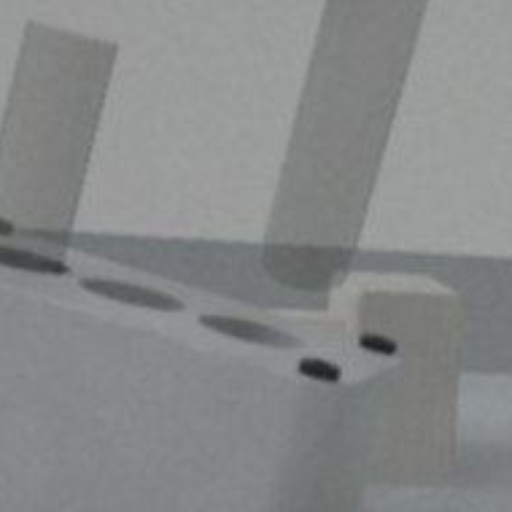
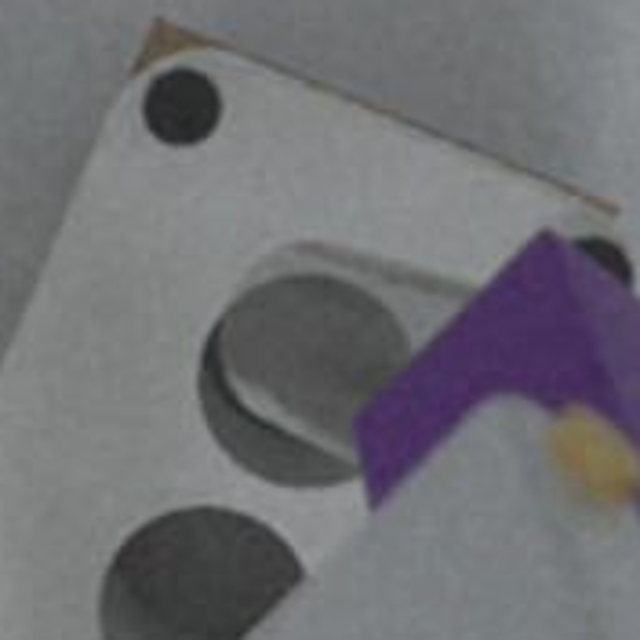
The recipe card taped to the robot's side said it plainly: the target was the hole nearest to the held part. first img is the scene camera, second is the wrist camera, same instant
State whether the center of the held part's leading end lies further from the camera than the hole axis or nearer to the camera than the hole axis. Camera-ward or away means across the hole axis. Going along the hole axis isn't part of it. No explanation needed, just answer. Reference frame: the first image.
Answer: further
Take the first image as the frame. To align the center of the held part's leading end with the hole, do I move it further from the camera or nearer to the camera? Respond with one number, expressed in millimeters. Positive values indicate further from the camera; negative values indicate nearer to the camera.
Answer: -1.2
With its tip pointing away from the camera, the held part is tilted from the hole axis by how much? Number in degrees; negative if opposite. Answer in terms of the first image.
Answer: 20.4
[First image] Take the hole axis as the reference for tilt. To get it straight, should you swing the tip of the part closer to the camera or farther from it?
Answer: closer
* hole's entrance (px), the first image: (251, 331)
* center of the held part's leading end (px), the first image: (302, 269)
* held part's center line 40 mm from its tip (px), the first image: (361, 57)
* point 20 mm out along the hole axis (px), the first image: (282, 218)
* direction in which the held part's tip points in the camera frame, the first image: [-0.30, 0.84, 0.45]
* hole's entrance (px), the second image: (306, 382)
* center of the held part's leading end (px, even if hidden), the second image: (305, 333)
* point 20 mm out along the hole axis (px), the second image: (314, 415)
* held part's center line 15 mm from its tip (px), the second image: (382, 362)
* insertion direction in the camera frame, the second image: [0.14, -0.09, 0.99]
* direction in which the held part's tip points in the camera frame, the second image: [-0.21, -0.13, 0.97]
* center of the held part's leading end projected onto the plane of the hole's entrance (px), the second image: (301, 316)
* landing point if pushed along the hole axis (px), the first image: (283, 338)
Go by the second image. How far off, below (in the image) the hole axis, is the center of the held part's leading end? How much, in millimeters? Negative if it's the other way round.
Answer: -5.6
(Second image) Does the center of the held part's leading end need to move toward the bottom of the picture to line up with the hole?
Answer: yes
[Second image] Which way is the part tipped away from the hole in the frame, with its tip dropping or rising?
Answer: rising
